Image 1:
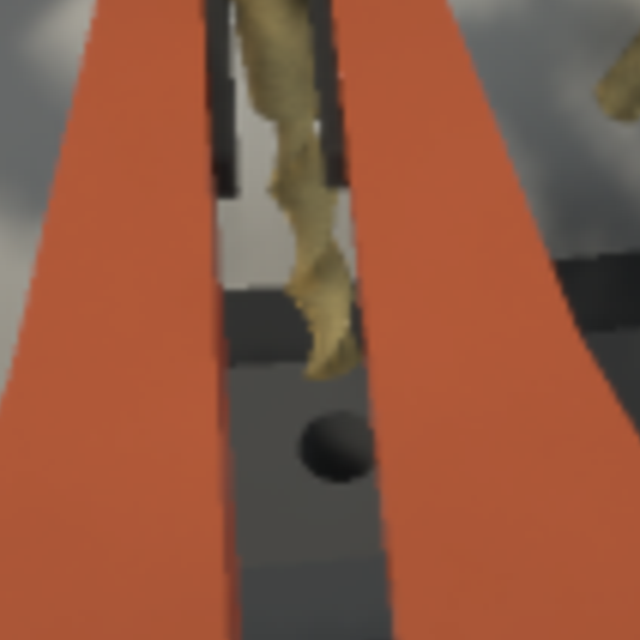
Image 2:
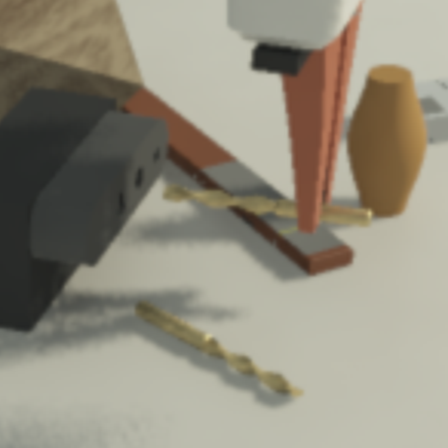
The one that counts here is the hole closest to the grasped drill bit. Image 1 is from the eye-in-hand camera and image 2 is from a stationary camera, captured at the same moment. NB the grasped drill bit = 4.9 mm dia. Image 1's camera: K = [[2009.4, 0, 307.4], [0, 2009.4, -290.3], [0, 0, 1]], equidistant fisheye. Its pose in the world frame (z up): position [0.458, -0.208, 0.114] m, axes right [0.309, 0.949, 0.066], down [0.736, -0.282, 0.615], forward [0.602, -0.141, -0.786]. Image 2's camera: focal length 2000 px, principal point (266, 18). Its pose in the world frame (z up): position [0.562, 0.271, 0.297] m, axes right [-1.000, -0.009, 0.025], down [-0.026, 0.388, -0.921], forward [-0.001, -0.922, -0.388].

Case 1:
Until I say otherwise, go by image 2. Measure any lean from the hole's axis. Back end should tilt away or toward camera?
toward

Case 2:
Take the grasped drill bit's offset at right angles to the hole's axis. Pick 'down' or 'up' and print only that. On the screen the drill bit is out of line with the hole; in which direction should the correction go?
up

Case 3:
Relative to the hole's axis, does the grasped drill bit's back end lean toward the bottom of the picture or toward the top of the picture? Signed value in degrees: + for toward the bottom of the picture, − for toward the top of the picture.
-1

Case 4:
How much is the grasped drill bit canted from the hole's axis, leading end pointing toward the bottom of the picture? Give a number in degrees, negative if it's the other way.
1
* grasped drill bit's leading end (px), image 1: (332, 366)
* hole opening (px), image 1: (340, 446)
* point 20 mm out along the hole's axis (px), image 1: (329, 310)
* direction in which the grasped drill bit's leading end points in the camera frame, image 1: [0.10, 0.78, 0.62]
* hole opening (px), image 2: (139, 178)
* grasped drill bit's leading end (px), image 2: (164, 191)
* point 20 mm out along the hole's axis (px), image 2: (205, 188)
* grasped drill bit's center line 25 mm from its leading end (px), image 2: (248, 203)
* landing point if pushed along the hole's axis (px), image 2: (139, 188)
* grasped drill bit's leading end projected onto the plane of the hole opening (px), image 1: (336, 415)

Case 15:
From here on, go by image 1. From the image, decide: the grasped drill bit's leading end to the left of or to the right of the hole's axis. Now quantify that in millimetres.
0 mm

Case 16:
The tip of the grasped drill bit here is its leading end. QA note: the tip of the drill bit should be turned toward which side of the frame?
Left

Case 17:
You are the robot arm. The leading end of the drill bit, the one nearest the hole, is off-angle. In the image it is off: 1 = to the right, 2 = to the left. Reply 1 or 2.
1
